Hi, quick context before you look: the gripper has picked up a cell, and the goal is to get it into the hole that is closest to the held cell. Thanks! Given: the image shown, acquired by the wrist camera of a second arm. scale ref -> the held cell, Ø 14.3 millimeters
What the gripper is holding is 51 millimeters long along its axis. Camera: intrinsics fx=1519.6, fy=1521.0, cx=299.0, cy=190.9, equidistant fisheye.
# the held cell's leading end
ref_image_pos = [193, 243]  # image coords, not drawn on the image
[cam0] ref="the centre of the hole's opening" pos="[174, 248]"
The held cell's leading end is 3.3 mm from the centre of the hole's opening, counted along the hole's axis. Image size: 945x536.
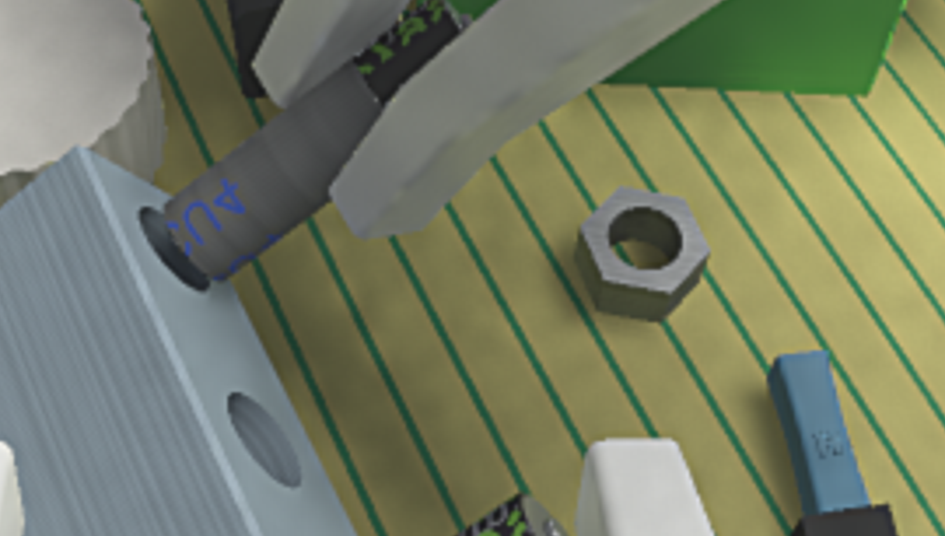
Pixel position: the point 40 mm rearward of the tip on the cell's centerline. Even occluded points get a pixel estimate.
[412, 75]

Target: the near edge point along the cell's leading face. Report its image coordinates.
[181, 252]

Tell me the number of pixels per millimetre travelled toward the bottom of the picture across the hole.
6.8

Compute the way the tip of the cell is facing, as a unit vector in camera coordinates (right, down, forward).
[-0.78, 0.59, 0.22]

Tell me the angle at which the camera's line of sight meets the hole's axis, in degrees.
71 deg

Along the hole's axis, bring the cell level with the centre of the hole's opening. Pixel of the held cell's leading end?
[176, 256]

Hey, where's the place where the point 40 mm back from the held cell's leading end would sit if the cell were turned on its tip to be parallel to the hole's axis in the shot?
[409, 73]

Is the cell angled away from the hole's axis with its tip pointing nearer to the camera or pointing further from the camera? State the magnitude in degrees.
Nearer, 1 deg

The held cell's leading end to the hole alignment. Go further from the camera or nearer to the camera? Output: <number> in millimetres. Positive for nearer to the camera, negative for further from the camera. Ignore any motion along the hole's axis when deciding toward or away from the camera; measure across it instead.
-1.3
